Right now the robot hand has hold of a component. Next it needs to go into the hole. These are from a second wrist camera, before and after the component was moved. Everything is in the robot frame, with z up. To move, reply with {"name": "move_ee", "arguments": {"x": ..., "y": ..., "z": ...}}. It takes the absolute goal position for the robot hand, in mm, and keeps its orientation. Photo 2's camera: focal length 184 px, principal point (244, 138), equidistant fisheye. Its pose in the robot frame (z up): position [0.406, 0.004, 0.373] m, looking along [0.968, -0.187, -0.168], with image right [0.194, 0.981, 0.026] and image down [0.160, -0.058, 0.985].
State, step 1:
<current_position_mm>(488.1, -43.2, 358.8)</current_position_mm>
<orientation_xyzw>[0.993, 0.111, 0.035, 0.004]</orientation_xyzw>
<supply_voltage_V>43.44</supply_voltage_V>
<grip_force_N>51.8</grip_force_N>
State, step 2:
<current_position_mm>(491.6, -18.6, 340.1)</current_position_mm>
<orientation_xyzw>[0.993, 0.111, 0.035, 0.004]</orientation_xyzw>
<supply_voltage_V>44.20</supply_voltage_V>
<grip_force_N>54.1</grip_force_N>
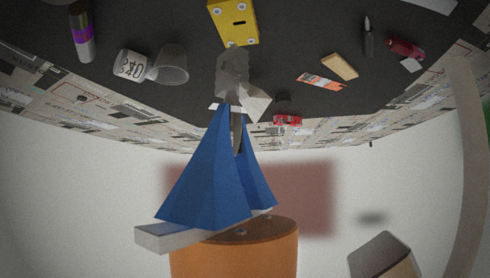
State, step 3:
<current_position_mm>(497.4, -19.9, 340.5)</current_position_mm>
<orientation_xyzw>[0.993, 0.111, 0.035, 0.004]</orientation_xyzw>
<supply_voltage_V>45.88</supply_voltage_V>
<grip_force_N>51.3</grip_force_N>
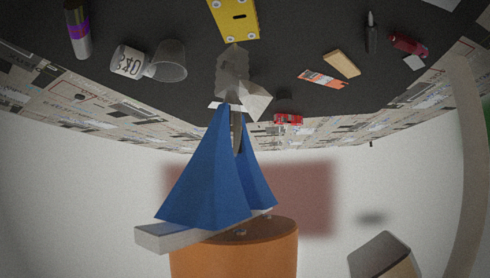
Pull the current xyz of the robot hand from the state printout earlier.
(497.4, -19.9, 340.5)
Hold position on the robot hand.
{"name": "move_ee", "arguments": {"x": 497.4, "y": -19.9, "z": 340.5}}
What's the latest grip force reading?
51.3 N
